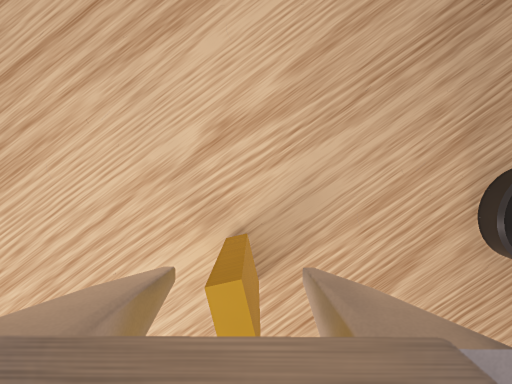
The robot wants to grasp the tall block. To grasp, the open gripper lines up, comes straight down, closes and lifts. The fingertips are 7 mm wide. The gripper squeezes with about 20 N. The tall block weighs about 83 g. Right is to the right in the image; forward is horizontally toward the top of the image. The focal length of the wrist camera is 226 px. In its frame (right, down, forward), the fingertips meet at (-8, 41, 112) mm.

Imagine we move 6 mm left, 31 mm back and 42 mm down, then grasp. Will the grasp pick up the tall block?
Yes.

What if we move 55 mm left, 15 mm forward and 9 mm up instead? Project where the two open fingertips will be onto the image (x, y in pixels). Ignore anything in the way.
(46, 250) and (186, 251)

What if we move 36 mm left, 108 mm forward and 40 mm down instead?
(135, 79) and (235, 80)

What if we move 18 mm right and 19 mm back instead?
(211, 310) and (336, 310)

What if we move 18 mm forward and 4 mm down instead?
(177, 235) and (301, 236)

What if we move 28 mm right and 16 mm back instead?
(232, 304) and (357, 305)

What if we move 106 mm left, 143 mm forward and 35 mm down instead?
(10, 15) and (116, 16)

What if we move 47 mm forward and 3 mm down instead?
(174, 177) and (302, 178)

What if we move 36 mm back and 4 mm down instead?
(180, 336) and (299, 337)
